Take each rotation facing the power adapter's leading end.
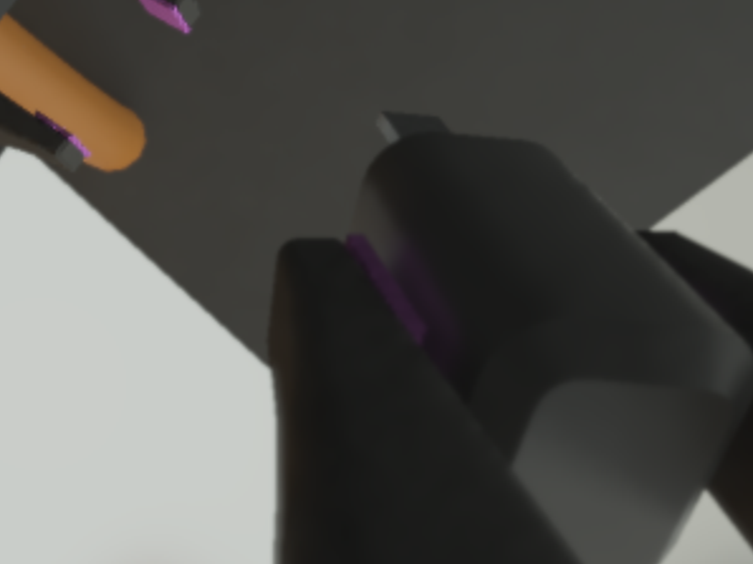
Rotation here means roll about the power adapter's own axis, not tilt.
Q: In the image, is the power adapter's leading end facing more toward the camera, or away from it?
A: Away
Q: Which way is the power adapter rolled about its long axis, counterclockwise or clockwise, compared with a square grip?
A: Counterclockwise
